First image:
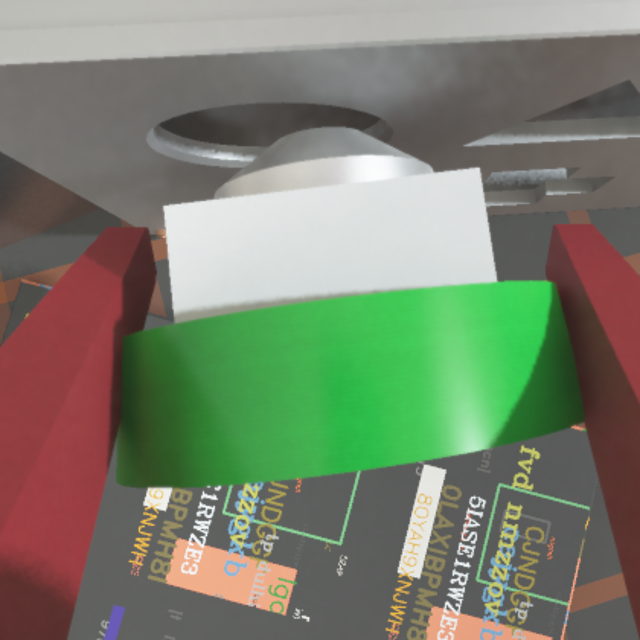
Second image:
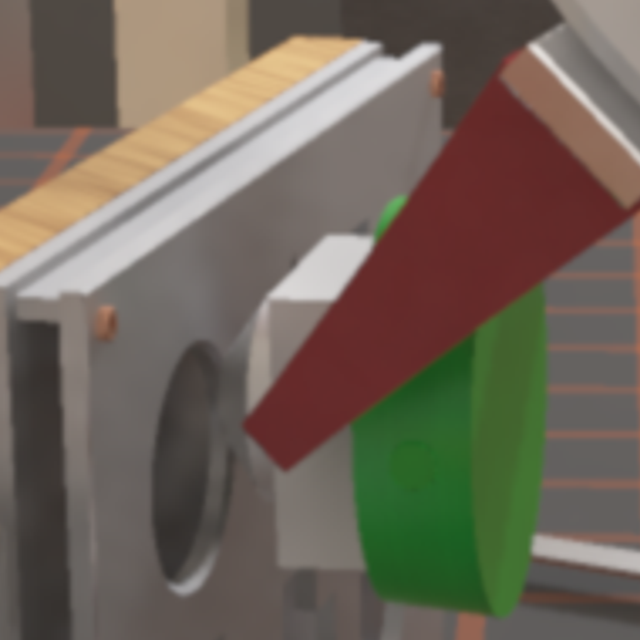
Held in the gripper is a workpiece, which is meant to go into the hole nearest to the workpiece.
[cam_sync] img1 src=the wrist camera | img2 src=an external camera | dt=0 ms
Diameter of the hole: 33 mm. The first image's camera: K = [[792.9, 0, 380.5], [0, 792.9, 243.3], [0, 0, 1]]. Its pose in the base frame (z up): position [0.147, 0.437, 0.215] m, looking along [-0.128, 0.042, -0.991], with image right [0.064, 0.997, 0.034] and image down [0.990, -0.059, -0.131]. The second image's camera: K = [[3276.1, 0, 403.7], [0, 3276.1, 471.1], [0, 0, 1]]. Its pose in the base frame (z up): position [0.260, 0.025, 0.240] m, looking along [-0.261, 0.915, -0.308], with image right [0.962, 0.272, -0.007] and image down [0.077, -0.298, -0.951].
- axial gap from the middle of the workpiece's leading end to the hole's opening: 3 mm
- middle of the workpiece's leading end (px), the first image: (319, 141)
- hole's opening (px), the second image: (194, 466)
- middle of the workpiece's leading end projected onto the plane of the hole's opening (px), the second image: (209, 393)
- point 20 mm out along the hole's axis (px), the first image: (278, 278)
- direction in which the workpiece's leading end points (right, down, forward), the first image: [-0.13, -0.98, 0.15]
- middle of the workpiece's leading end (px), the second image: (229, 395)
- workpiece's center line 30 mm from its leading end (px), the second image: (443, 401)
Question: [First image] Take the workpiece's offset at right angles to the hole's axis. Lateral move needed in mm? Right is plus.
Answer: -6 mm
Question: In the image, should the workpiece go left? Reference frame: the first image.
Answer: Yes
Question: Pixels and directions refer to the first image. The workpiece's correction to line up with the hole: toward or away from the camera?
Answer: Away
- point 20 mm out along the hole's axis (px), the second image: (334, 478)
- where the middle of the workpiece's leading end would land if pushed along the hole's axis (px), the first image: (318, 121)
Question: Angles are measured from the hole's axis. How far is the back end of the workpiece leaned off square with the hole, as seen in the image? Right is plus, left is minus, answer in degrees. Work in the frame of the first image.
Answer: 4°
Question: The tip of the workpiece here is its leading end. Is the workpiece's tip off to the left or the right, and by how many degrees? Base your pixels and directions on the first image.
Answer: The left, 4°
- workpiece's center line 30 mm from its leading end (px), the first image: (347, 366)
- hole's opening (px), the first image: (272, 140)
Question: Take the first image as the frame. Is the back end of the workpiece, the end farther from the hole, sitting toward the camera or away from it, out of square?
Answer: Toward the camera
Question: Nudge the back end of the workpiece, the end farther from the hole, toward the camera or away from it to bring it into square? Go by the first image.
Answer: Away from it
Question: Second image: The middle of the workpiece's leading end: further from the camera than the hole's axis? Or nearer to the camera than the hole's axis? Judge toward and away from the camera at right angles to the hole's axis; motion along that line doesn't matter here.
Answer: further
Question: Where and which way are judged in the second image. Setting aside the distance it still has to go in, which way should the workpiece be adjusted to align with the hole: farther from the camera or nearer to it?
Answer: Nearer
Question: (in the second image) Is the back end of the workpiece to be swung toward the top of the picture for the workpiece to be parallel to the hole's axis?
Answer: no
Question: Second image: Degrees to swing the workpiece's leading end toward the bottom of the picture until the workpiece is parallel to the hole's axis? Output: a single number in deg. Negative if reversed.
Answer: -2
